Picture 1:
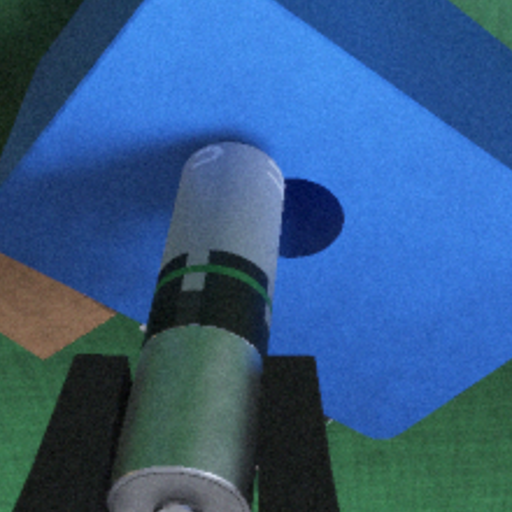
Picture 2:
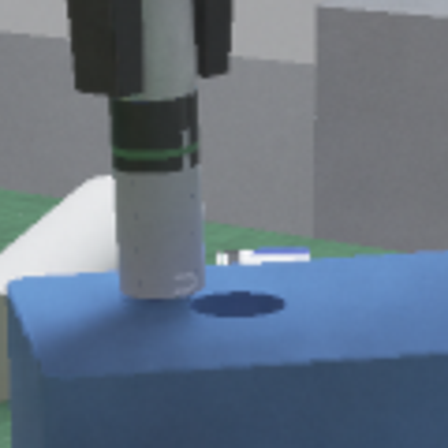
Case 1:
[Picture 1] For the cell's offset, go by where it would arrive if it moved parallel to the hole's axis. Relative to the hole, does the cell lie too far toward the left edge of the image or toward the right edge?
It lies too far toward the left edge.

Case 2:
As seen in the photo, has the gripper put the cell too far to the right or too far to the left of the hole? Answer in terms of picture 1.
It has put it too far to the left.

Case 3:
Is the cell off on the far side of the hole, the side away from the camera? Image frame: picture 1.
No

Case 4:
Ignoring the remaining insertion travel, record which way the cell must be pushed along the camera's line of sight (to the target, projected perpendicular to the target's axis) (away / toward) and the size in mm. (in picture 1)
Away, 11 mm

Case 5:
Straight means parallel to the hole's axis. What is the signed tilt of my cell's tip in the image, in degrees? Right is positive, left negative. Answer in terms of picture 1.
3°

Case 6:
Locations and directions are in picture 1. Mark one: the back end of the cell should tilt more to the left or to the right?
right
